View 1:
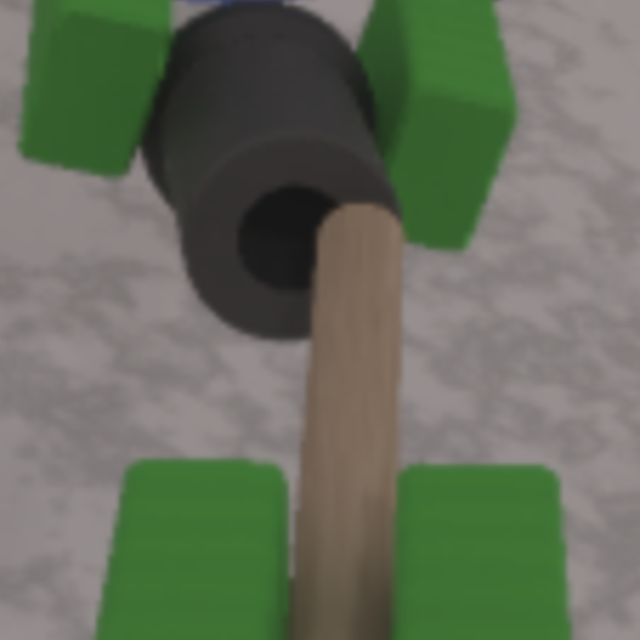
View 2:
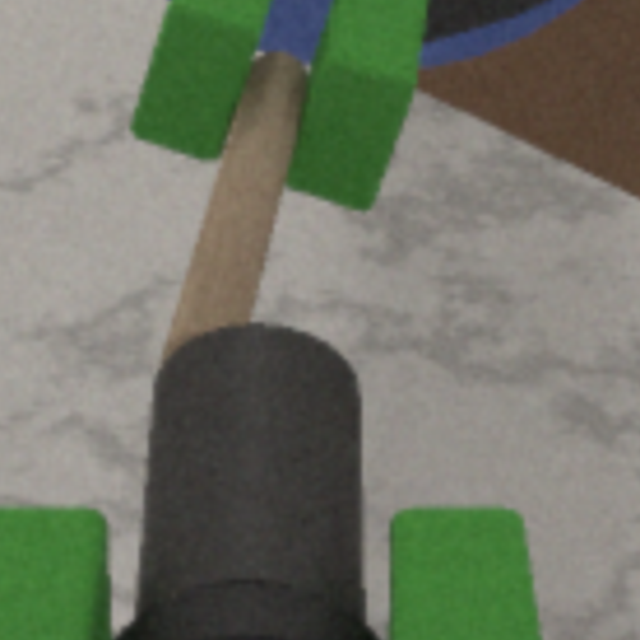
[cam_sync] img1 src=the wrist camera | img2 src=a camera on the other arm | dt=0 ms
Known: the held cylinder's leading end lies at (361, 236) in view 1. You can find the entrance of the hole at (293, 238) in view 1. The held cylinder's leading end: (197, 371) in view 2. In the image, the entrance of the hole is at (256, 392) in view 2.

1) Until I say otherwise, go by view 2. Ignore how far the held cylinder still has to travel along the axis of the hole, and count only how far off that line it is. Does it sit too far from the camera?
No.
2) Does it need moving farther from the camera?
Yes.
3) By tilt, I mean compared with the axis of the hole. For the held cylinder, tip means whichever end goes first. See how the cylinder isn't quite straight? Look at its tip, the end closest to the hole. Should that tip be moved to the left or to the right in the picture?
Right
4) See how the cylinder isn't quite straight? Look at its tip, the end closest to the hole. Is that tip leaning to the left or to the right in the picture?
Left
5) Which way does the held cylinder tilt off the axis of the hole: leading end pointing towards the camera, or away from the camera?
Towards
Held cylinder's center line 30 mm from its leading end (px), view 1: (345, 542)
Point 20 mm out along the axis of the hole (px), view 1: (334, 369)
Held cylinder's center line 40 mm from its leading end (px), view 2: (272, 99)
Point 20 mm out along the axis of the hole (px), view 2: (262, 190)
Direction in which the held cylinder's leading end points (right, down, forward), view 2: [-0.11, 0.39, -0.91]
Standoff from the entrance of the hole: 0.7 mm
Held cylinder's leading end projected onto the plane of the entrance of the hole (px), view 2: (197, 378)
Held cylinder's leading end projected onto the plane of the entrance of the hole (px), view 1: (359, 232)
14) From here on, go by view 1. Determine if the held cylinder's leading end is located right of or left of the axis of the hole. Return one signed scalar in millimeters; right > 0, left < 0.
4.1
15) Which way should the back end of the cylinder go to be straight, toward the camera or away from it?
Toward the camera, by 7.2°.
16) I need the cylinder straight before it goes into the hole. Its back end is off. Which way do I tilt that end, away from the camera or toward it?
Toward the camera.
